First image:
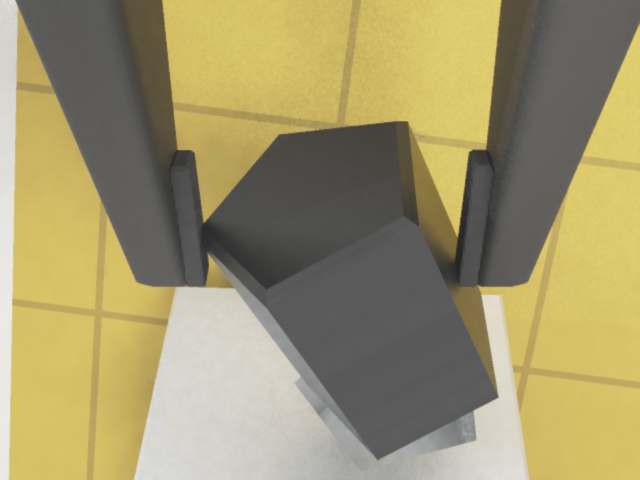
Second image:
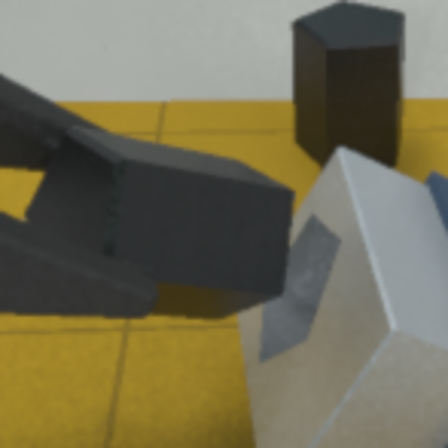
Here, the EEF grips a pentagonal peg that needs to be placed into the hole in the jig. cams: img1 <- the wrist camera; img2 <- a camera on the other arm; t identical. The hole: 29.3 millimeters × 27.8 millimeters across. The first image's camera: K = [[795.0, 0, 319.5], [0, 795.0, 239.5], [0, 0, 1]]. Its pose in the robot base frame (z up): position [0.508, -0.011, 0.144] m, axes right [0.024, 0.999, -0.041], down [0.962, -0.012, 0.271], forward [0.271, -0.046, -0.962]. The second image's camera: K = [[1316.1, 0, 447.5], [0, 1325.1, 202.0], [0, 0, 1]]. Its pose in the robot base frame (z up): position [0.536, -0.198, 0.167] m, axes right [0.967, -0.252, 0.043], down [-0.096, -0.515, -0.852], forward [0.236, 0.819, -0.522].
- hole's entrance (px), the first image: (391, 386)
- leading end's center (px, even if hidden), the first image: (407, 366)
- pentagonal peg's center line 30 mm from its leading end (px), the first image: (326, 227)
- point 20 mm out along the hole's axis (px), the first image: (399, 306)
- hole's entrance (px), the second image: (296, 288)
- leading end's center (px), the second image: (249, 241)
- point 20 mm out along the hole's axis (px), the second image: (195, 248)
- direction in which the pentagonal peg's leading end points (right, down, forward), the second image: [0.68, 0.14, 0.72]
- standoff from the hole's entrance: 11.8 mm
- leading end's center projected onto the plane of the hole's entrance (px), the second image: (307, 265)
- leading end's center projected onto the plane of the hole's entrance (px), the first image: (402, 410)

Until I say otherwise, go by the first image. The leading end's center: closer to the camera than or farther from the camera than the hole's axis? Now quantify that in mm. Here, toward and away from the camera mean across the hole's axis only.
closer, 4.2 mm

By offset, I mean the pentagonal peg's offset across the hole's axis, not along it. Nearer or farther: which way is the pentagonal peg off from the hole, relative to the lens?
Nearer

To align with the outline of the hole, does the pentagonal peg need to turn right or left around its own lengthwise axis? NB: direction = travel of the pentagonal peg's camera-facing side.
left

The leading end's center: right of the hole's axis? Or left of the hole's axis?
right

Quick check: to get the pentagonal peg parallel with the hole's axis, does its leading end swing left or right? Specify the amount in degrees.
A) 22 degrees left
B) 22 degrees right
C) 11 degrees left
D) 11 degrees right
A

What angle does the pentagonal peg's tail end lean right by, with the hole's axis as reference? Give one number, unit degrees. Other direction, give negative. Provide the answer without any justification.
-22

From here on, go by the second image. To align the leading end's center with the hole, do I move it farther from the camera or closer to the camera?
farther

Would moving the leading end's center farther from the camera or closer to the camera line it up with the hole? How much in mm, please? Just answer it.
farther, 0.7 mm
